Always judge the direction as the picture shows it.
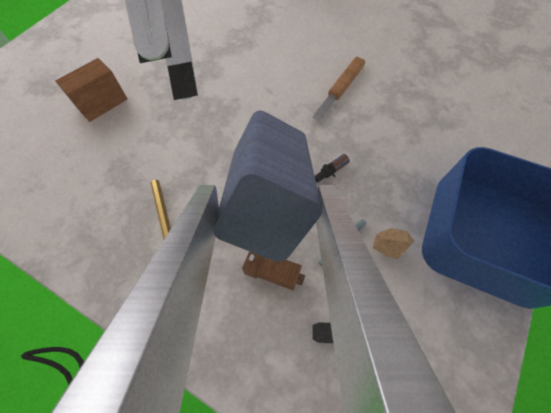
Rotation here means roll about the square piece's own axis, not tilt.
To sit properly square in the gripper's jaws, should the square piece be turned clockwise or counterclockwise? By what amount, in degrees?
29° counterclockwise
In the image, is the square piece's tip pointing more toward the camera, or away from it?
Away
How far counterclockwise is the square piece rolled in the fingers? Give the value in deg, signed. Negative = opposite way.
-29
